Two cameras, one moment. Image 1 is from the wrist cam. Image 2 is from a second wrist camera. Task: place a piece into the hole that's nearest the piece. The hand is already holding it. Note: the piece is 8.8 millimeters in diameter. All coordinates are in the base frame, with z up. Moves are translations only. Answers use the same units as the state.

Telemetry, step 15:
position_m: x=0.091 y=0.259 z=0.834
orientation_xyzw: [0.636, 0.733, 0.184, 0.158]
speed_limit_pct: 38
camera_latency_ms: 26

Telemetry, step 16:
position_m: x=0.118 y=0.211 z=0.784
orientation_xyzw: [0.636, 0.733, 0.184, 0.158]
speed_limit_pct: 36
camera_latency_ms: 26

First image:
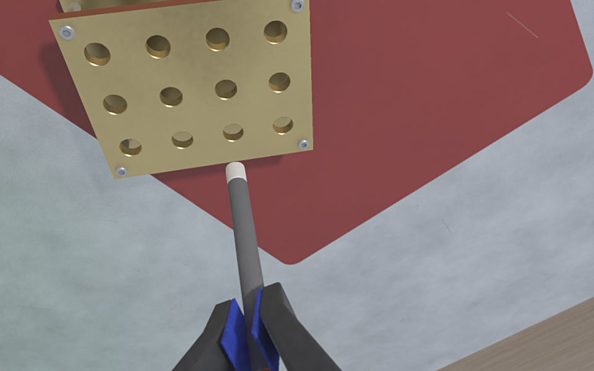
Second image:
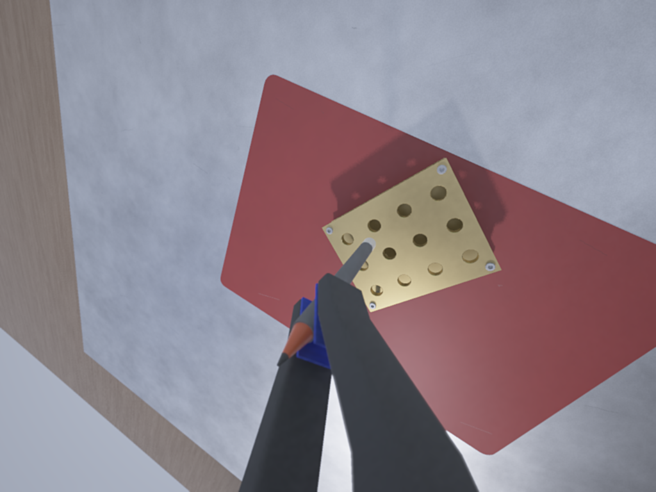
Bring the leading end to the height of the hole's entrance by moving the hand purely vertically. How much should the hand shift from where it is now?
x=0.000 y=0.000 z=-0.034
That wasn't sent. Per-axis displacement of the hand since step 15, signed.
x=0.027 y=-0.048 z=-0.050
